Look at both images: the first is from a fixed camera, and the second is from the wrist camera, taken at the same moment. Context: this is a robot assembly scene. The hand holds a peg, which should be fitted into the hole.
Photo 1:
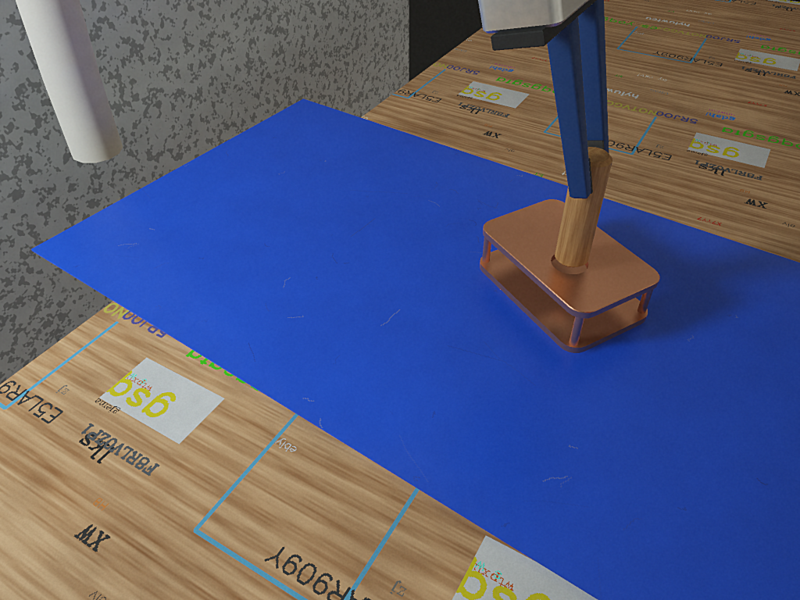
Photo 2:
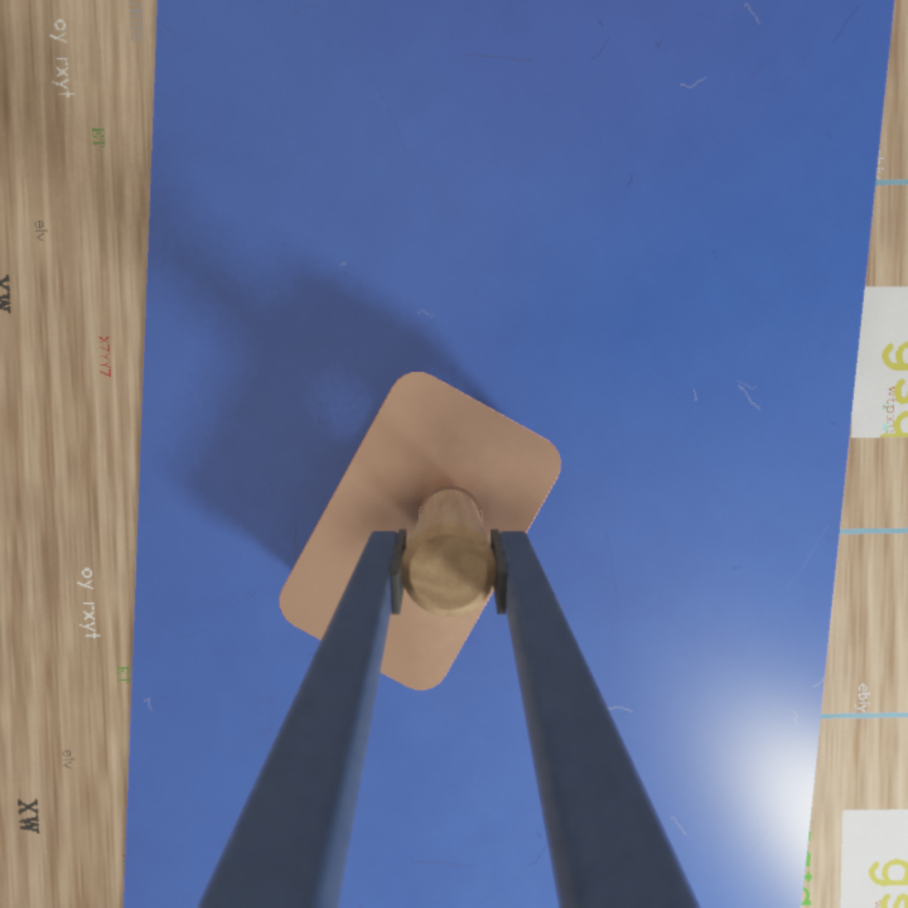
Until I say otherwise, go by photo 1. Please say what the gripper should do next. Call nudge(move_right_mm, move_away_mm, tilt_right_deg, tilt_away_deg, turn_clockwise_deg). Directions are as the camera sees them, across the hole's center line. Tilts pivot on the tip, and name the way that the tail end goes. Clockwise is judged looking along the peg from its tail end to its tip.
nudge(-0.4, -0.1, 0, 0, 0)
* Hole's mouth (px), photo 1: (569, 262)
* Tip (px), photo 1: (571, 259)
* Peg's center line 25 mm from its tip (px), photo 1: (578, 224)
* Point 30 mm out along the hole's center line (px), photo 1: (578, 220)
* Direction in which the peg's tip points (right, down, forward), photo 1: [0.01, 0.74, 0.67]
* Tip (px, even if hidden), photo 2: (449, 517)
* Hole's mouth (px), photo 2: (450, 517)
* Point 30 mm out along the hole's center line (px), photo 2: (450, 534)
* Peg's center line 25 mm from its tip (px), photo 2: (449, 531)
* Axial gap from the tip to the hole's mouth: 2 mm
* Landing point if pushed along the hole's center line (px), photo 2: (449, 516)
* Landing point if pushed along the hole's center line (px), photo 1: (570, 262)
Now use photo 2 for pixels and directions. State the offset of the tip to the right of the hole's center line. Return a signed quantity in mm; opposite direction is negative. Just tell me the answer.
0
